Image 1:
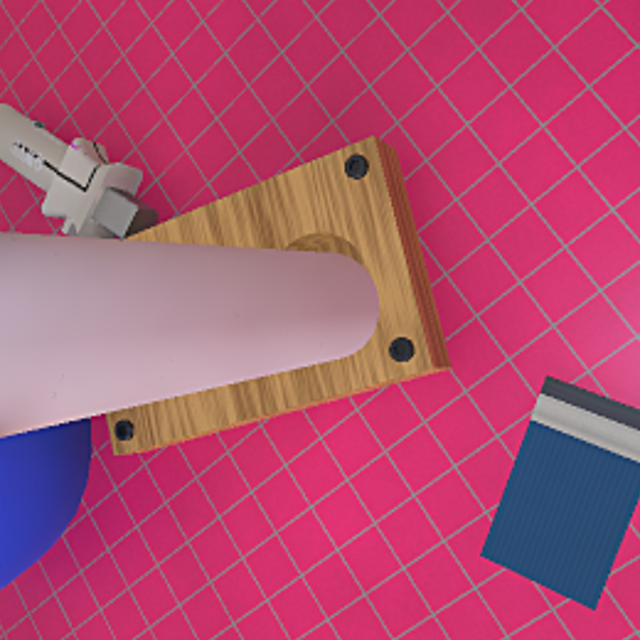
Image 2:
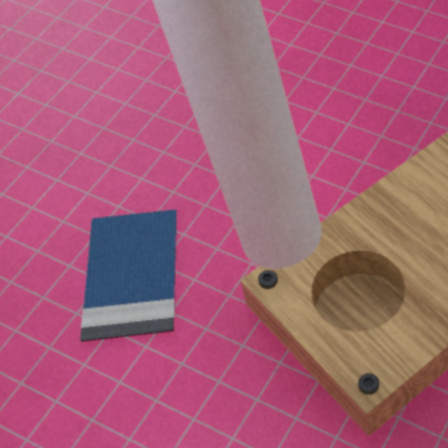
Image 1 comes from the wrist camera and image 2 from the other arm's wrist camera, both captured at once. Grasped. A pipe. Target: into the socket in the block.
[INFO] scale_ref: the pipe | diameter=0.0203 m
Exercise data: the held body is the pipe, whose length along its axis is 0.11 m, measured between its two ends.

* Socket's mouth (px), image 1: [317, 288]
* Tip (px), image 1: [329, 306]
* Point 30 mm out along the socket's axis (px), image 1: [249, 275]
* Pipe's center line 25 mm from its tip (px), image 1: [270, 311]
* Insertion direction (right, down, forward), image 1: [0.46, 0.03, 0.89]
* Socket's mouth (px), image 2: [358, 289]
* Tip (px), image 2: [281, 235]
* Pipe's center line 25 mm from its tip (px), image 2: [260, 169]
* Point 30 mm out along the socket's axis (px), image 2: [352, 225]
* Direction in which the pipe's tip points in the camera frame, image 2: [0.13, 0.70, 0.70]
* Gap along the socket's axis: 2.82 cm
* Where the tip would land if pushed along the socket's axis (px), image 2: [292, 296]
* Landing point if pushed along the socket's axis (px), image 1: [385, 315]
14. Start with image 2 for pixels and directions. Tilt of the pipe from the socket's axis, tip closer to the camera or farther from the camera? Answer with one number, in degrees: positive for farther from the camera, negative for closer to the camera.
-4
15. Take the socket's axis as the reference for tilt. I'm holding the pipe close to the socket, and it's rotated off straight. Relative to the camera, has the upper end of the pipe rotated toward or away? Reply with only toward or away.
away
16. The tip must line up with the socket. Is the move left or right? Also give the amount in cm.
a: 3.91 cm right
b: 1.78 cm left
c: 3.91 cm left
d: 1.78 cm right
d
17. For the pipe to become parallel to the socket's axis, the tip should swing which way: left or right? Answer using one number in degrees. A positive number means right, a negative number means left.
-5
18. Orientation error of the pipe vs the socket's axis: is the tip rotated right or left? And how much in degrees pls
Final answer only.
5° right
